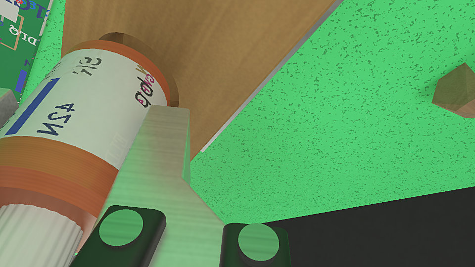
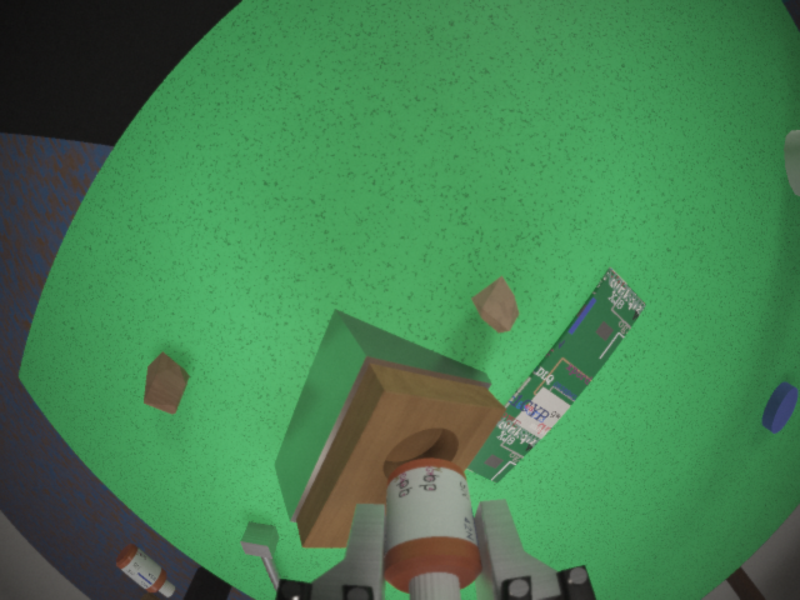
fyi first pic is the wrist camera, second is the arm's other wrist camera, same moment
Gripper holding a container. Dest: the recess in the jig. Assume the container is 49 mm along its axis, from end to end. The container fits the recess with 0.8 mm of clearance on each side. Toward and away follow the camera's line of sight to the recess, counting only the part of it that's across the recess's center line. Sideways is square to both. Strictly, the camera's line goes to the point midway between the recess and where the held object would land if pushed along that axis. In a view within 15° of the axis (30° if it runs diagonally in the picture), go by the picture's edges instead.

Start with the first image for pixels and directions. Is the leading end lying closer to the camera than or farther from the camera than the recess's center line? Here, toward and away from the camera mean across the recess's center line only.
closer
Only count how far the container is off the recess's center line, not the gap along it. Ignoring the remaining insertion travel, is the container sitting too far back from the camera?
No.
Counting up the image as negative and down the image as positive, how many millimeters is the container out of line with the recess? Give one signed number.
-2 mm
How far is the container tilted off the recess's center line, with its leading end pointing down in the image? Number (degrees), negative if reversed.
-16
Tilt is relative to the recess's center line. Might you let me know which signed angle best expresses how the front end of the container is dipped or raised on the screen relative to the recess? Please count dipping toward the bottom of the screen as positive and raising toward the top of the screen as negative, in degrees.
-16°
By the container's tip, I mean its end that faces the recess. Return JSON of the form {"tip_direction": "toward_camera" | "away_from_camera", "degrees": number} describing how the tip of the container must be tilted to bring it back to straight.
{"tip_direction": "toward_camera", "degrees": 14}
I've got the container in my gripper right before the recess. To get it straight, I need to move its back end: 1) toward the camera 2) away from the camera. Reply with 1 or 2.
2
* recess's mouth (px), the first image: (135, 81)
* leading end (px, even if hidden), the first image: (120, 83)
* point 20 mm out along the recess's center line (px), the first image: (78, 125)
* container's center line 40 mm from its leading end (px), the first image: (32, 240)
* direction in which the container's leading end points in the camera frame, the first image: [0.07, -0.72, 0.69]
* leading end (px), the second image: (426, 479)
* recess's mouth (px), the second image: (422, 458)
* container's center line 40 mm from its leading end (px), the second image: (434, 590)
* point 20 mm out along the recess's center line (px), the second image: (448, 502)
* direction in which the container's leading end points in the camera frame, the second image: [0.00, -0.37, 0.93]
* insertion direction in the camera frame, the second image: [-0.35, -0.38, 0.86]
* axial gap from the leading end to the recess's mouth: 7 mm
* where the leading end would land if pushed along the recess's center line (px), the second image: (418, 466)
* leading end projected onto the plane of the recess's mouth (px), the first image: (136, 71)
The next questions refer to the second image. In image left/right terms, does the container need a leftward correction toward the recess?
No
